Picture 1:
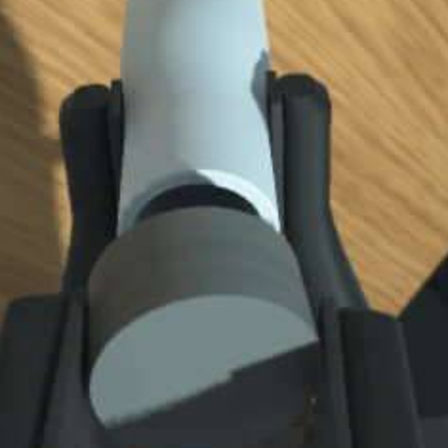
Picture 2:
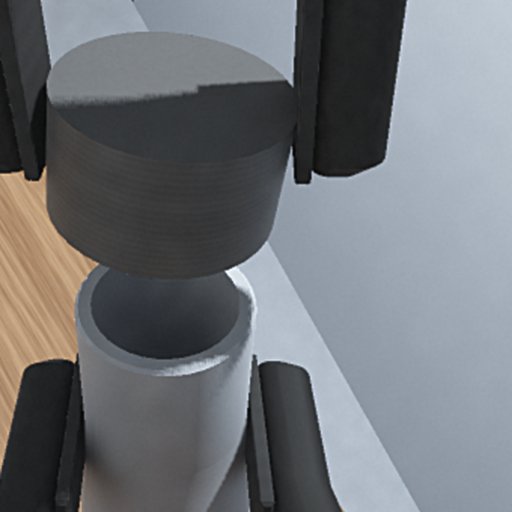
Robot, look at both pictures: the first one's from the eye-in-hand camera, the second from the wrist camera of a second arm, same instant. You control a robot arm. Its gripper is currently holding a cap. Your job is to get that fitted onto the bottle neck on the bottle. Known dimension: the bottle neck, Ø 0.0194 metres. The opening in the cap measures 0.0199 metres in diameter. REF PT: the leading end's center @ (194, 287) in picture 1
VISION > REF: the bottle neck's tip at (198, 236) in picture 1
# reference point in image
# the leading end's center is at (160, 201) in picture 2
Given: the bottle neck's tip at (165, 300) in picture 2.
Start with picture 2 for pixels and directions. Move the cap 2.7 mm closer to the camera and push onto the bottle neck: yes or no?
No. Tilt the cap's rear end 6° left, pivoting on its leading end. Then make that move, and guide it straight on.
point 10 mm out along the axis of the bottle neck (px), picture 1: (199, 296)
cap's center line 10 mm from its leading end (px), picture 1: (205, 357)
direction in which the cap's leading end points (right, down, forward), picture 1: [-0.15, -0.55, 0.82]
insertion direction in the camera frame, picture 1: [-0.05, -0.56, 0.83]
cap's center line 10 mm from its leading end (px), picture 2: (171, 117)
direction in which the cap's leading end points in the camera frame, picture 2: [-0.11, 0.81, 0.58]
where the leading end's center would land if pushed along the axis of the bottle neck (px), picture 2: (161, 282)
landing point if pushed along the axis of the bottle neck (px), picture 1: (193, 219)
